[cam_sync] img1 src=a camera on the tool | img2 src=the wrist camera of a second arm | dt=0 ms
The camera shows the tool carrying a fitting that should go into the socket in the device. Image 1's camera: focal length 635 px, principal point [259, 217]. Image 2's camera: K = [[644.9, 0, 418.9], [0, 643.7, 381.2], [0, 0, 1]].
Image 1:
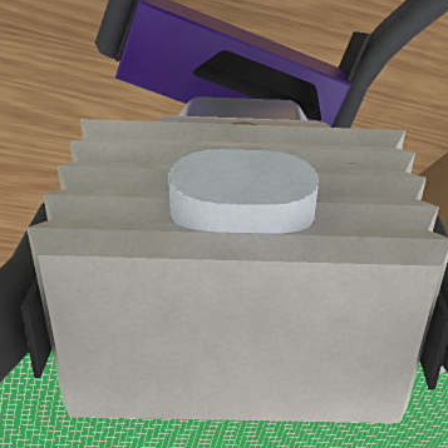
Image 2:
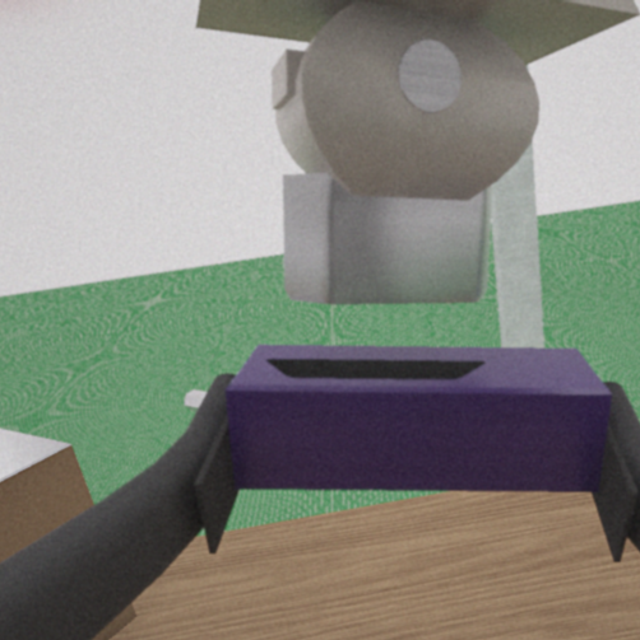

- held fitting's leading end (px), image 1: [243, 113]
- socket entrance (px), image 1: [264, 83]
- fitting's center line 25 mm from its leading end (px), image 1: [242, 164]
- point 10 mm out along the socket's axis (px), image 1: [267, 94]
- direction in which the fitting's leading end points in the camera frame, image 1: [-0.01, -0.57, 0.82]
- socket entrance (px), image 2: [375, 369]
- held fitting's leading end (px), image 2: [398, 300]
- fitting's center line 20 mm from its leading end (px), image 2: [401, 174]
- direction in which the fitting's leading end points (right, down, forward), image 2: [-0.03, 0.97, 0.23]
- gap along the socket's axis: 9.5 mm
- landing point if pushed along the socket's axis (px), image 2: [398, 355]
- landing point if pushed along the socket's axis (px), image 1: [241, 102]
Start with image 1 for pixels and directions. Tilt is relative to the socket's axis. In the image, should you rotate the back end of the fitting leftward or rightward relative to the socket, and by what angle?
Rightward, 5°
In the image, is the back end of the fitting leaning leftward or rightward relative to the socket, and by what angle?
Leftward, 5°
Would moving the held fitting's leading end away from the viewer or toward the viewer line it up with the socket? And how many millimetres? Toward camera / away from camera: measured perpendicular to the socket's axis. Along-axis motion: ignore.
toward, 3.5 mm
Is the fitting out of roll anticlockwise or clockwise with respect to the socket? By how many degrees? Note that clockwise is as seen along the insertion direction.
anticlockwise, 20 deg
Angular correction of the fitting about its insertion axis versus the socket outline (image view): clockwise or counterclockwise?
clockwise
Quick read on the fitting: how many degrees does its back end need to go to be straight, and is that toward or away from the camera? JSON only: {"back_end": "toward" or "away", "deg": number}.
{"back_end": "toward", "deg": 6}
